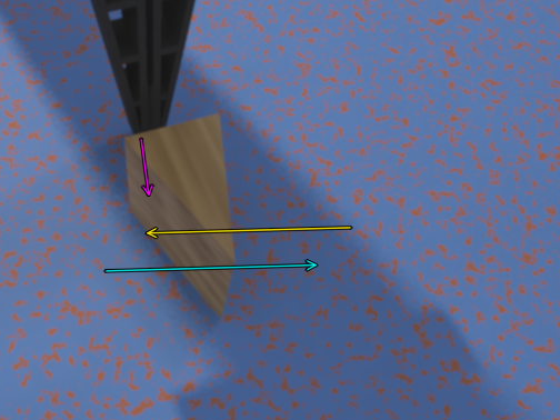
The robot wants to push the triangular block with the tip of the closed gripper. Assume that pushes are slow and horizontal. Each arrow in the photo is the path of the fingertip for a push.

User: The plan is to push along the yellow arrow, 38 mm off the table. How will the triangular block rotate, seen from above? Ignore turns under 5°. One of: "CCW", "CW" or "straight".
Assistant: CW

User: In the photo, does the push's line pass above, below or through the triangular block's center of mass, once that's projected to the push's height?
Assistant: Below it

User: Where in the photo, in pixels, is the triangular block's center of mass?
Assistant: (188, 204)
